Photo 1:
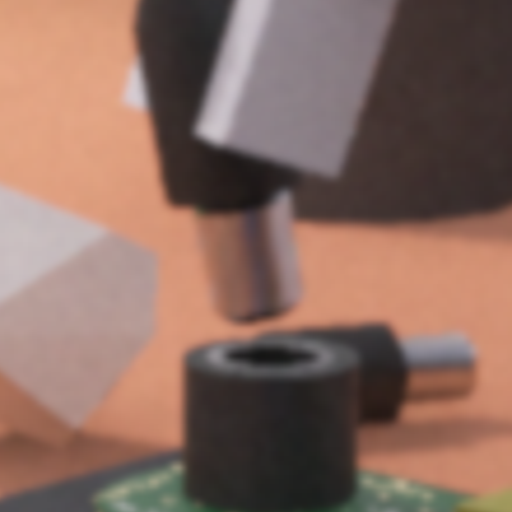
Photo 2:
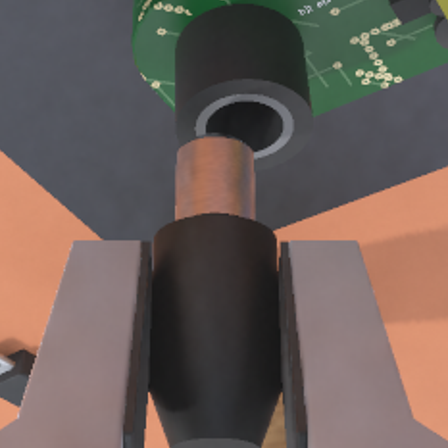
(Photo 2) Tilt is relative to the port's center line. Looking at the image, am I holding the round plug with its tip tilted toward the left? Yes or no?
No
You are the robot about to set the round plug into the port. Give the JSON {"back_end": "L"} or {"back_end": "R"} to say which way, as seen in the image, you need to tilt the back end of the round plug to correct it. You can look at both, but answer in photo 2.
{"back_end": "R"}
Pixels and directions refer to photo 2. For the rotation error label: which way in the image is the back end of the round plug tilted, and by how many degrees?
Left, 2°
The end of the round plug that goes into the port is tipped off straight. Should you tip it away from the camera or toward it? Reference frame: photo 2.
away
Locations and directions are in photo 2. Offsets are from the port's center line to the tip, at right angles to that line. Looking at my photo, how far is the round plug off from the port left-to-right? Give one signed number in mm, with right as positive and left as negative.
-4.1 mm
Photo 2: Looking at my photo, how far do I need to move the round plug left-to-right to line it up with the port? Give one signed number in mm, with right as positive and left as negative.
+4.1 mm
